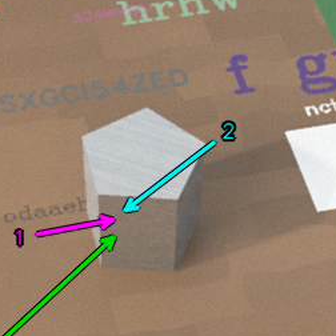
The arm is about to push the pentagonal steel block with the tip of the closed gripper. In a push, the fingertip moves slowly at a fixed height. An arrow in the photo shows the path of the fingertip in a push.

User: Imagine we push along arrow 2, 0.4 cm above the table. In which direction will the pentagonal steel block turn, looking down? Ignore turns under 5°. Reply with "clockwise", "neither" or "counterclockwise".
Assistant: counterclockwise

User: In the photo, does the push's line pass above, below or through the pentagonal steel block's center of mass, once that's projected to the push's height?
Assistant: Above it

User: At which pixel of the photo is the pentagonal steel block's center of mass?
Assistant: [141, 194]

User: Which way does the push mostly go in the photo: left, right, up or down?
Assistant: left

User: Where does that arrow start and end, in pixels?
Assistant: From [213, 142] to [125, 210]
